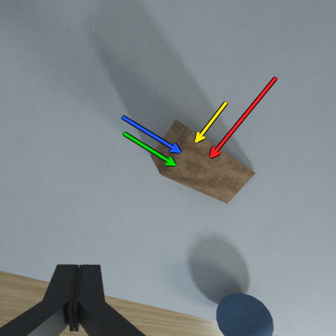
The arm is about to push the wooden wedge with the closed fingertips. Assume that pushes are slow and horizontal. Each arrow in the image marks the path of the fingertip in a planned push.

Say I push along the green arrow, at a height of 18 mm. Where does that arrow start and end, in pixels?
From (124, 133) to (174, 164)

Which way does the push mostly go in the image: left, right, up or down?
right

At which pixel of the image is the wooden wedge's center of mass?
(197, 162)

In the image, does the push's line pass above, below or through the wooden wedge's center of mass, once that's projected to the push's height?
Below it

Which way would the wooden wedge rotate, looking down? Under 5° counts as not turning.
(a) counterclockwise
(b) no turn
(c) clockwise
a
